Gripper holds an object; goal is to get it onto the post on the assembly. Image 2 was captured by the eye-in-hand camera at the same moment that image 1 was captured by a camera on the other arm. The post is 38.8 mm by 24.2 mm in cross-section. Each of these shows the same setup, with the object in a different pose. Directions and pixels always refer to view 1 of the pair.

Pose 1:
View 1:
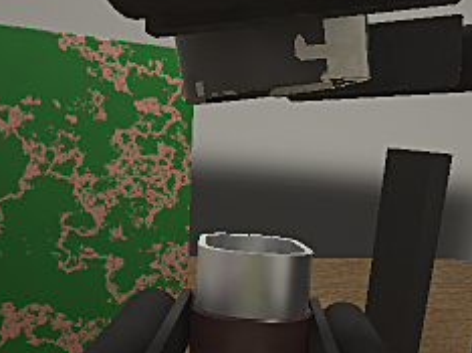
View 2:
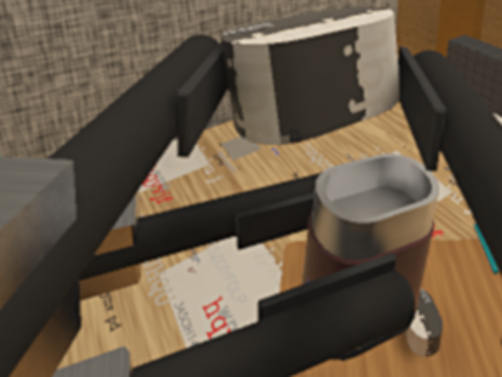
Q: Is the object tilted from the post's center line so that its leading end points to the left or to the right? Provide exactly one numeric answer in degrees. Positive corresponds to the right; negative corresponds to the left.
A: +12

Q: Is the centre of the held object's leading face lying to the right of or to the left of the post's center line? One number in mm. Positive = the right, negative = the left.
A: +1.2

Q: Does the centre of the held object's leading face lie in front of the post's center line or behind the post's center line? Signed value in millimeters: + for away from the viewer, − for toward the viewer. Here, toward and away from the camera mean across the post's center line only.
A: -22.6

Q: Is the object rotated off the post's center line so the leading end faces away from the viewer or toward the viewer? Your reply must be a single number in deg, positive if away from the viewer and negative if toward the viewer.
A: +9

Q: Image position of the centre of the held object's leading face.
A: (269, 93)

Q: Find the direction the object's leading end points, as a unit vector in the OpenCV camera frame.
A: [0.12, 0.94, 0.31]

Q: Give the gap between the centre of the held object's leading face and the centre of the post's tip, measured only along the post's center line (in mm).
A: 28.6 mm

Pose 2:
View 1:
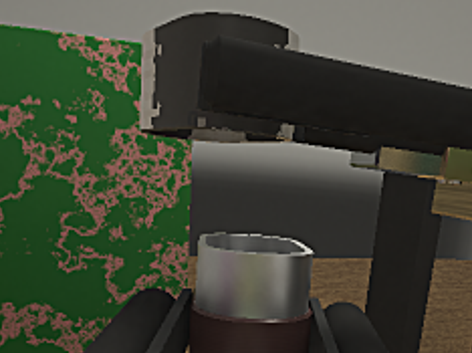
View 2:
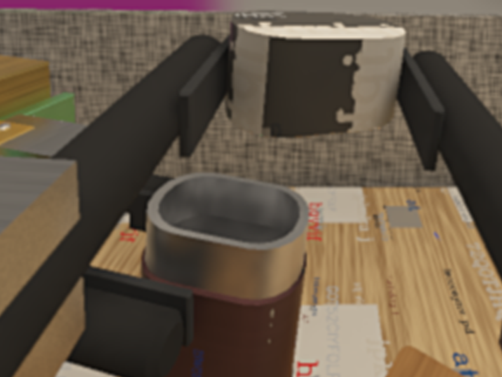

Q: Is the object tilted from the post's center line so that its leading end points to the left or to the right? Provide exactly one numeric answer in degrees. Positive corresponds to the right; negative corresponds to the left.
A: 0

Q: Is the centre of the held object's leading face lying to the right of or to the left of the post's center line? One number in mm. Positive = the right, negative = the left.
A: -10.8

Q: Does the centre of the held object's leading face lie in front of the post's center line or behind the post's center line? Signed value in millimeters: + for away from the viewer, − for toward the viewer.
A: +15.2

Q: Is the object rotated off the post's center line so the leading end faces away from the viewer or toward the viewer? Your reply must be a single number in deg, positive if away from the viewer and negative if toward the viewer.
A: +1

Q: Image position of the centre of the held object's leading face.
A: (213, 136)

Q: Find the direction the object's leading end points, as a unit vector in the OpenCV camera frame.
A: [-0.08, 0.98, 0.17]

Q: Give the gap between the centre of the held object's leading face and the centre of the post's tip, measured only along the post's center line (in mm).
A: 24.1 mm

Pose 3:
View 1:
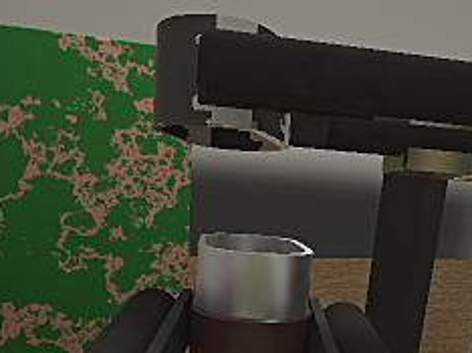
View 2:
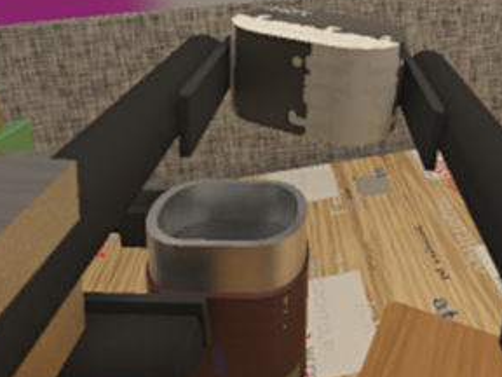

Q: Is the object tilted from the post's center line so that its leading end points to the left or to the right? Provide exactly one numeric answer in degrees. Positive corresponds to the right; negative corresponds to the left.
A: 0

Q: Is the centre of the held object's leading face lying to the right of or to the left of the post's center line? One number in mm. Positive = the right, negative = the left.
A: -8.2

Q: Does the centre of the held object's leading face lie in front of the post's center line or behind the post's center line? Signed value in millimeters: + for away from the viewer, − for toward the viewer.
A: +19.5

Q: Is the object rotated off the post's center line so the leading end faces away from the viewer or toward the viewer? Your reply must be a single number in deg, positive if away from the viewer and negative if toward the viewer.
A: -2

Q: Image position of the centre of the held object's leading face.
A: (225, 139)

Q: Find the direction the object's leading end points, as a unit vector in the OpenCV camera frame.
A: [-0.07, 0.99, 0.11]

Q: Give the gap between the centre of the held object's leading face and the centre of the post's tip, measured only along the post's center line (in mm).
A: 24.0 mm

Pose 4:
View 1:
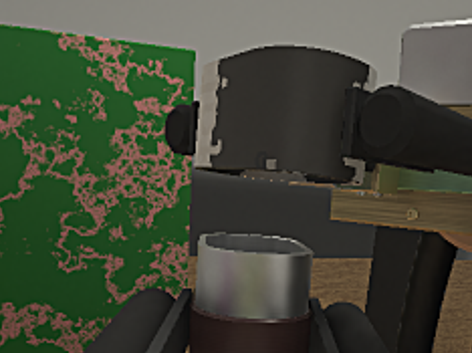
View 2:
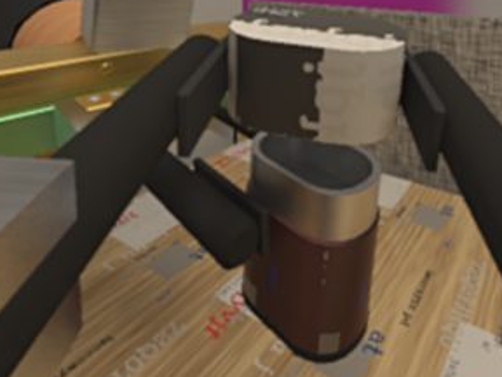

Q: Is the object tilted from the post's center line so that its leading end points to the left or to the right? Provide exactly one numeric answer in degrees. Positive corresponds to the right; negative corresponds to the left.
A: -2

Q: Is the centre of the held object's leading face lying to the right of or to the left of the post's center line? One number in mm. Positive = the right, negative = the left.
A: +3.6

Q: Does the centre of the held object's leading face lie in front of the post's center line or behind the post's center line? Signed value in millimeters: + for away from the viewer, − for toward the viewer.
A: +2.2

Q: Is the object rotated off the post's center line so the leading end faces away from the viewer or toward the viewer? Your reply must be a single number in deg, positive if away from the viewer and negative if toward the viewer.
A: -1

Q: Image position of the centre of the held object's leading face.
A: (273, 176)

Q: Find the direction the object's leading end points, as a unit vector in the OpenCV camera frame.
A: [-0.11, 0.99, 0.13]

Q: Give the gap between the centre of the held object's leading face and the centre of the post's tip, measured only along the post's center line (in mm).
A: 15.2 mm

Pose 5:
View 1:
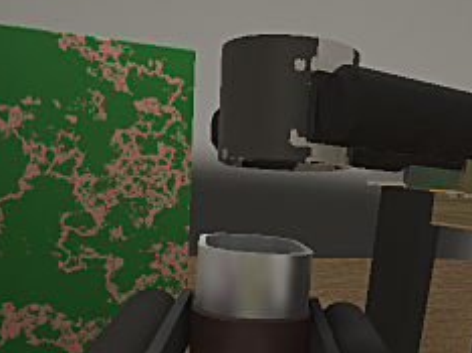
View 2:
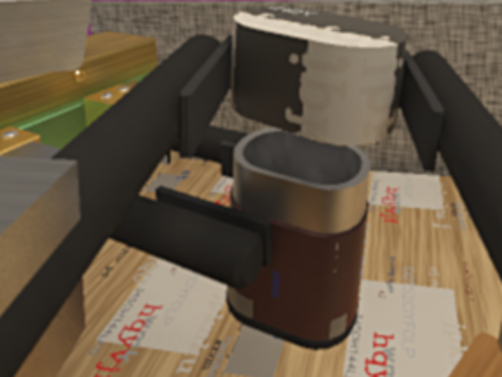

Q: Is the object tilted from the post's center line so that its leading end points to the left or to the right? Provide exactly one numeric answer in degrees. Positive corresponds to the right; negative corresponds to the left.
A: +1

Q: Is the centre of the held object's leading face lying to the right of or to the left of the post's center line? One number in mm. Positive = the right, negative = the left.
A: +5.7

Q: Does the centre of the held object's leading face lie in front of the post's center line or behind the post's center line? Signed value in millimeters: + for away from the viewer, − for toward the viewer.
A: +4.9

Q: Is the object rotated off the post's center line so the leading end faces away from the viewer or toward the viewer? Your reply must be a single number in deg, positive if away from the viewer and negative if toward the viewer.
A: 0

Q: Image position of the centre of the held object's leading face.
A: (283, 166)

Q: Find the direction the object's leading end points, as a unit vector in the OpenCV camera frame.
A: [-0.06, 0.99, 0.15]

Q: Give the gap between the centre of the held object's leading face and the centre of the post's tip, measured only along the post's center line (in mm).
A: 17.7 mm

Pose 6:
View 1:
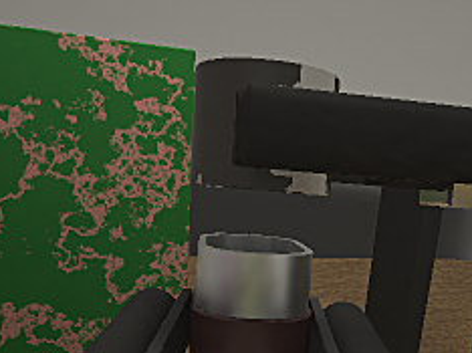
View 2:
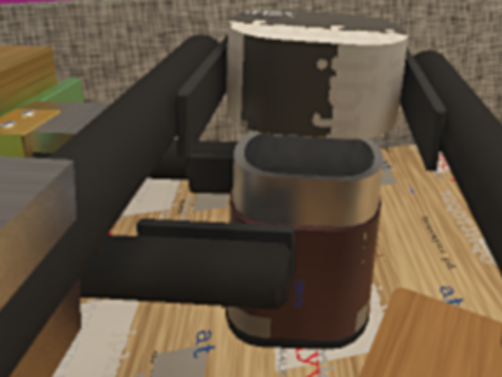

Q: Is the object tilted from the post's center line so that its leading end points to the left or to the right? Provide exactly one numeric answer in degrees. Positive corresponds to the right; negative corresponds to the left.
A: 0

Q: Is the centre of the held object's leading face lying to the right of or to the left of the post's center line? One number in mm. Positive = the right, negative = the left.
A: 0.0

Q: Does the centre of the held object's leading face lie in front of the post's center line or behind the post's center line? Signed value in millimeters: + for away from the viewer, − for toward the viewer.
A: 0.0

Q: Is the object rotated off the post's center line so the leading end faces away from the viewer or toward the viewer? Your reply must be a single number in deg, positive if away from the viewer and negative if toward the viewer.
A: 0

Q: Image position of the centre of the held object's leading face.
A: (256, 190)

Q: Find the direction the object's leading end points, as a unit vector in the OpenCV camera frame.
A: [-0.08, 0.99, 0.15]

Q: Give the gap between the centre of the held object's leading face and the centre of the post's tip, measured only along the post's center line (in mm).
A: 11.9 mm
